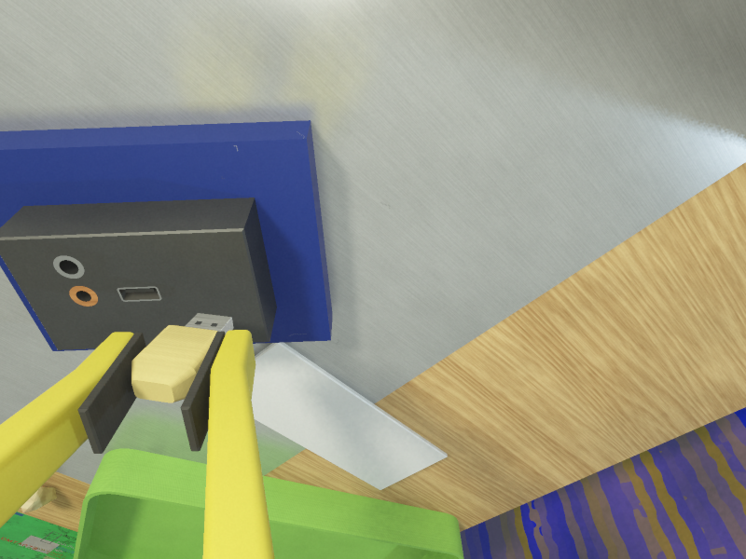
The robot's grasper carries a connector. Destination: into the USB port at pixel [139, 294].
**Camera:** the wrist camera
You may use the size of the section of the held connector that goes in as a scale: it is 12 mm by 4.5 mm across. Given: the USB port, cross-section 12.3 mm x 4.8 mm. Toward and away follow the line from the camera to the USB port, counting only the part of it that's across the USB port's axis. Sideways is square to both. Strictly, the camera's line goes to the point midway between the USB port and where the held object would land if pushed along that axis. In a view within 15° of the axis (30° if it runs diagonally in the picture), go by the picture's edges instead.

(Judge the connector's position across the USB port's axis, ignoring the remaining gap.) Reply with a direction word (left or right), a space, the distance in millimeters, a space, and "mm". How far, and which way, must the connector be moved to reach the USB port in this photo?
left 25.0 mm
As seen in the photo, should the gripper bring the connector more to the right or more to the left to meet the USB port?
It should bring it more to the left.
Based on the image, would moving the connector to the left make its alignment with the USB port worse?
No
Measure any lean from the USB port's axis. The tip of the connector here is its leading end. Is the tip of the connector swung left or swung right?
It's swung right.
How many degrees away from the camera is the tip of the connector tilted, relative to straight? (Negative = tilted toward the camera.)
3°
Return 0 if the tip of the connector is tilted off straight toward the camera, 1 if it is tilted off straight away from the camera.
1
